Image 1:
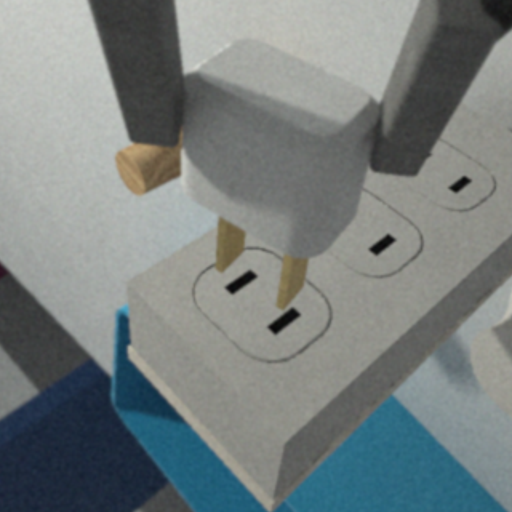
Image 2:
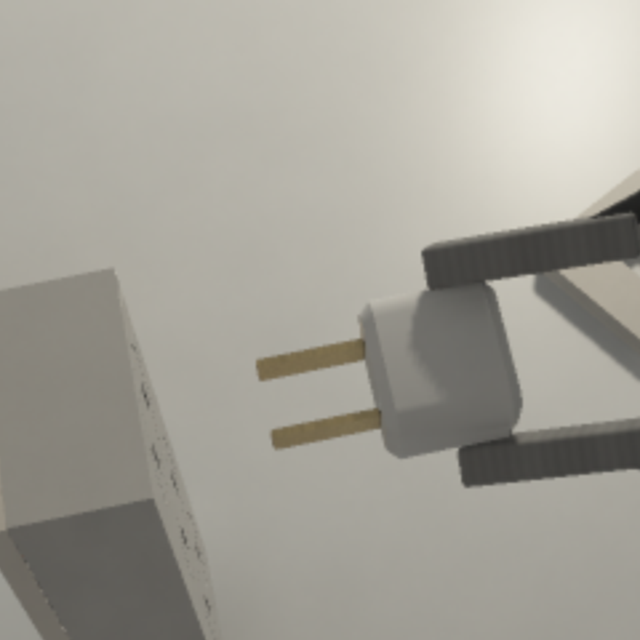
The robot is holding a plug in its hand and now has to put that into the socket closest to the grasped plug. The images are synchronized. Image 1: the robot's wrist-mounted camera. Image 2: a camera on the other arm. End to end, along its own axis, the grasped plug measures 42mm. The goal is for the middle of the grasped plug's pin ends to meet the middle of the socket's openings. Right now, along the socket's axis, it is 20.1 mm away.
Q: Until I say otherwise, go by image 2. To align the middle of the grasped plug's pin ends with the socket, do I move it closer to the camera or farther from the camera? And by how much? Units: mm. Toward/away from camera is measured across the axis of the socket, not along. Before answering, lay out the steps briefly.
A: Image 2: leading end at (264, 405), socket at (150, 426)
Image 1: leading end at (259, 279), socket at (262, 300)
Let g be the gap along the axis, d the offset away from image 2's camera, and s the offset downward in image 2
s ≈ 0.4 mm
In image 2 it looks 19.3 mm out along the axis: 1.0 g + 0.07 d = 19.3
In image 1 it looks 3.5 mm out along the axis: 0.6 g + 0.79 d - 0.11 s = 3.5
Solving: g = 20.1 mm, d = -10.7 mm
Answer: Farther, 10.7 mm
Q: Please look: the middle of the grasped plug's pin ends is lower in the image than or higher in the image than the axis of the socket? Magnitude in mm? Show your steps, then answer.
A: Leading end at (264, 405), socket at (150, 426)
Gap along the axis ≈ 20.1 mm
Pushed straight in, it lands at (146, 429)
Its miss has a component of 2.6 px down in the image
Scale that way ≈ 5.88 px/mm
Offset = 2.6 / 5.88 = 0.4 mm
Answer: Lower, 0.4 mm
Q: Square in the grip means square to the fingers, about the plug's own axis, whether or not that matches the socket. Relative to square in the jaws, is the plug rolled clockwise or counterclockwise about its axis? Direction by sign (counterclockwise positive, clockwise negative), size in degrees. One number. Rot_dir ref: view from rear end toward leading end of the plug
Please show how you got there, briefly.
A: Across its leading end, its midline runs from (256, 367) to (272, 444)
Square in the fingers, that would run from (255, 364) to (272, 446)
So it's rolled about 30° clockwise
Answer: -30
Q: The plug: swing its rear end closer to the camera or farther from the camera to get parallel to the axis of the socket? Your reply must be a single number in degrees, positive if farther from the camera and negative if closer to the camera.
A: 0
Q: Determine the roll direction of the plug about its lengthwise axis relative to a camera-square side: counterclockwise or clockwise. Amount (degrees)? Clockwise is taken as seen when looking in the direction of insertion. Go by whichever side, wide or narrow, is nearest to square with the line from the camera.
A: Clockwise, 21 degrees
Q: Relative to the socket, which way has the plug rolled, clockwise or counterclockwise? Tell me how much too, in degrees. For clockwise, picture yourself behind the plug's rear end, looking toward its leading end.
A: Counterclockwise, 12 degrees
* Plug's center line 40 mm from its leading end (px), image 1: (282, 93)
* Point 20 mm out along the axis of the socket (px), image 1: (271, 234)
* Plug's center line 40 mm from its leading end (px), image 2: (495, 358)
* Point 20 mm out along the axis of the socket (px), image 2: (263, 403)
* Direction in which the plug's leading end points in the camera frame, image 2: [-0.98, 0.21, -0.05]
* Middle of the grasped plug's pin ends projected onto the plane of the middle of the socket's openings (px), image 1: (250, 345)
